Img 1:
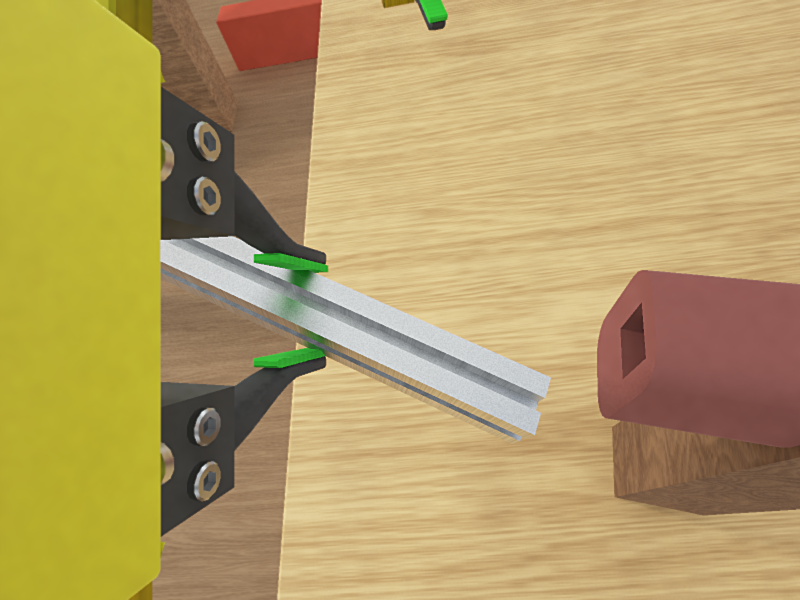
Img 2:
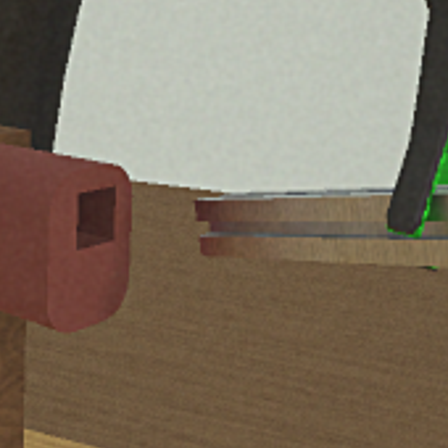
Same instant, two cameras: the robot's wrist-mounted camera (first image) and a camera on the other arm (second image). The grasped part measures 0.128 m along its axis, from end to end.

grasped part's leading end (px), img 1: [531, 412]
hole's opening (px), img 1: [631, 341]
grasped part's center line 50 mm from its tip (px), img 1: [354, 331]
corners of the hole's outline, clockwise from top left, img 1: [641, 302], [645, 358], [622, 379], [620, 328]
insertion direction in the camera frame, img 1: [0.97, 0.12, -0.22]
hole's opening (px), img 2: [96, 217]
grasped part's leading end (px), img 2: [217, 223]
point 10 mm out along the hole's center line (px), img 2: [125, 224]
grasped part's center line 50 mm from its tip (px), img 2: [368, 224]
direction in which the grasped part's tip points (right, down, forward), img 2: [-0.60, 0.09, 0.79]
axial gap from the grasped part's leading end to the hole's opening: 24.1 mm
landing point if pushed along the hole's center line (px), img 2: [148, 208]
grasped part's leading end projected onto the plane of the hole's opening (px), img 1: [635, 429]
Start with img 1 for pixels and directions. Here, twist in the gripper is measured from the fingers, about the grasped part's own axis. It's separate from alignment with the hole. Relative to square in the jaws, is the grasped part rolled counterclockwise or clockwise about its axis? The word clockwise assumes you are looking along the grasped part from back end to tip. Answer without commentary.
counterclockwise
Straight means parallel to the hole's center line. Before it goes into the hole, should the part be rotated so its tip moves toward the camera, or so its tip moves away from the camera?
It should be rotated so its tip moves toward the camera.
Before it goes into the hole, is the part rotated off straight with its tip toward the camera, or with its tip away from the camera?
It's rotated with its tip away from the camera.
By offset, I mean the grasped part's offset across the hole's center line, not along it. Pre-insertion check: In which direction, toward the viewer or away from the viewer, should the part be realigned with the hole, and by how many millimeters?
Away from the viewer, 7.5 mm
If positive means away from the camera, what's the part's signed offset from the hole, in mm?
-7.5 mm
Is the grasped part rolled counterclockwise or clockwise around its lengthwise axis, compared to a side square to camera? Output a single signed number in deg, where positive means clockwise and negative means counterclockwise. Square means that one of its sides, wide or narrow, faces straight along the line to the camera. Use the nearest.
-20
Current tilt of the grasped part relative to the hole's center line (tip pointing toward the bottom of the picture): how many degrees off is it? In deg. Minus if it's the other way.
16
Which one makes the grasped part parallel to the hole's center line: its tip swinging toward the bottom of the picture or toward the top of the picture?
up
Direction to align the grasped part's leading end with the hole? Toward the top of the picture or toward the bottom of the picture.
up
